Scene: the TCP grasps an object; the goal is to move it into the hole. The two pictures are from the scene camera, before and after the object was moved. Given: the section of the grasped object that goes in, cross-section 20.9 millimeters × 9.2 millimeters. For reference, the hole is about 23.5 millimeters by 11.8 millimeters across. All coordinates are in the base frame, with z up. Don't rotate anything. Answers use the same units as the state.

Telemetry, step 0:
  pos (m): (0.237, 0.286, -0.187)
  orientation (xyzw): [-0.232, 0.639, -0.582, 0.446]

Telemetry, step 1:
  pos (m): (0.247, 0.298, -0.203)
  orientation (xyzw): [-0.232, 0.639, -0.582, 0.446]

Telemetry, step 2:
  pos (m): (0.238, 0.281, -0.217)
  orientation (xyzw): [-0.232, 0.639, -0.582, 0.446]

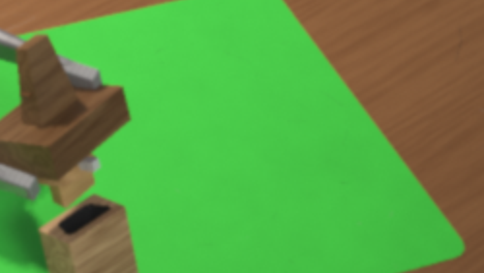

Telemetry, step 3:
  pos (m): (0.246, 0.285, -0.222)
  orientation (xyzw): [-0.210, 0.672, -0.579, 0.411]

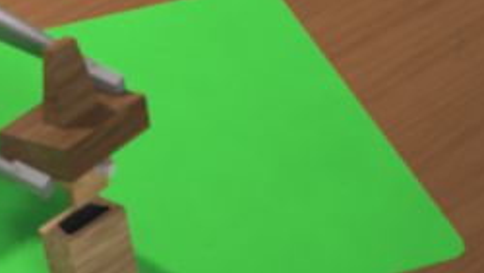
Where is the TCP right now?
(0.246, 0.285, -0.222)
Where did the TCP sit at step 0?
(0.237, 0.286, -0.187)
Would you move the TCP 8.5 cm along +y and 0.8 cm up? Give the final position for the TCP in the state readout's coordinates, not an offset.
(0.246, 0.370, -0.214)
